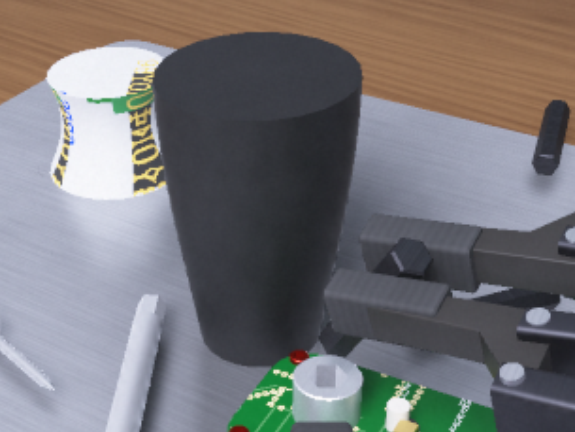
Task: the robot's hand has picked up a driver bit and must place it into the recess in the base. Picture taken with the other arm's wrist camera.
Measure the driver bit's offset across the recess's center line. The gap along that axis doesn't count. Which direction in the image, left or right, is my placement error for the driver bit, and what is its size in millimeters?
Right, 1.7 mm
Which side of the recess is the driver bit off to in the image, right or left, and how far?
Right, 1.7 mm
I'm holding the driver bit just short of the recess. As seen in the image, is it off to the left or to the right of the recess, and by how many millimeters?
To the right, 1.7 mm
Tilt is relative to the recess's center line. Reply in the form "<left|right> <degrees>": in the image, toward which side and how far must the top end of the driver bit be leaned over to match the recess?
left 19
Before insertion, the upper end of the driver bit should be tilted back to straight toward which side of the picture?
Left
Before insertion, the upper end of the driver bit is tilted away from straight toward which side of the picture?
Right
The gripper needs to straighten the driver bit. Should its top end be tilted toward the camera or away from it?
away
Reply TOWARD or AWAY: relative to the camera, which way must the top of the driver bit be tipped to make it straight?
AWAY
